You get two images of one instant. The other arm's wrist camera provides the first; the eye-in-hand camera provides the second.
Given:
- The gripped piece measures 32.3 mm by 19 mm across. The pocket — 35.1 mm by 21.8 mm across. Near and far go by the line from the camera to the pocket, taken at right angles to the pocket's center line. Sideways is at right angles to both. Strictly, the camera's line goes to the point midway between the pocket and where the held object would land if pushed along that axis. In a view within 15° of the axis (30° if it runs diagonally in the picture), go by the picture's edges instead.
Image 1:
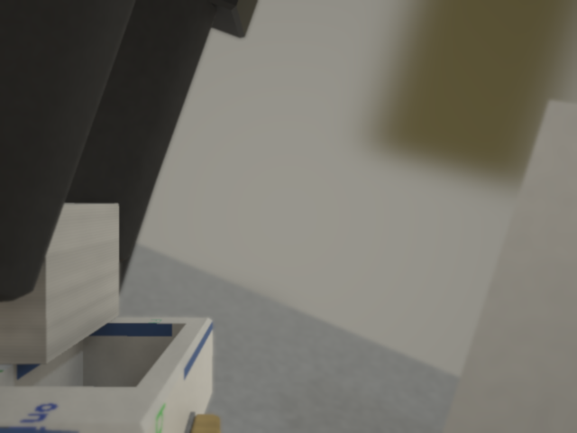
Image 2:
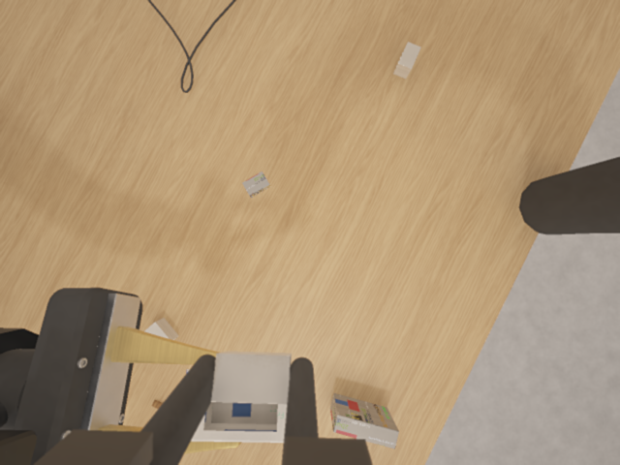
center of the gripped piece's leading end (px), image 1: (38, 335)
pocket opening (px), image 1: (104, 348)
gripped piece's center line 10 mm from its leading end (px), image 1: (38, 282)
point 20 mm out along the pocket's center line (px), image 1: (103, 233)
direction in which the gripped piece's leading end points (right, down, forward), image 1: [-0.01, 1.00, 0.03]
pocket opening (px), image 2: (241, 405)
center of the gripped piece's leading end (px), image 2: (258, 372)
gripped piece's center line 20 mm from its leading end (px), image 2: (253, 376)
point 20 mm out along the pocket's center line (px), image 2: (233, 414)
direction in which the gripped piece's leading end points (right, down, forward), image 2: [0.00, 0.32, 0.95]
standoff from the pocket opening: 0 mm
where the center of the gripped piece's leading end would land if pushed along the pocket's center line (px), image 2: (258, 372)
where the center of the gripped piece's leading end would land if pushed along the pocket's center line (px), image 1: (38, 336)
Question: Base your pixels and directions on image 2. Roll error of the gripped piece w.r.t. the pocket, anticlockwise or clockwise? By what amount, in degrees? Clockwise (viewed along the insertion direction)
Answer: clockwise, 1 degree
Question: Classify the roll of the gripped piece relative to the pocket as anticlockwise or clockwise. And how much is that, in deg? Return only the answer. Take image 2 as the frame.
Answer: clockwise, 1 degree
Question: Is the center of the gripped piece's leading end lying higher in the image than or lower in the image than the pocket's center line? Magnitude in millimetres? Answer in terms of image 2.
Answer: higher, 15 mm
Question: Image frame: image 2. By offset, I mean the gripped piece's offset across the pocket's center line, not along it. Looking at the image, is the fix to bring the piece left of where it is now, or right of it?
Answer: The fix is to bring it left.
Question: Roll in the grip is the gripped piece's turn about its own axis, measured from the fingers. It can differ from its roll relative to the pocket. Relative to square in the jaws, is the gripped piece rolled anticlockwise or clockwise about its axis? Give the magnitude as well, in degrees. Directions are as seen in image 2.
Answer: 0 degrees
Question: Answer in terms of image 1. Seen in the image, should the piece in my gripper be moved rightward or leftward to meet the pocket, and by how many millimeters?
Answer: Rightward, 11 mm
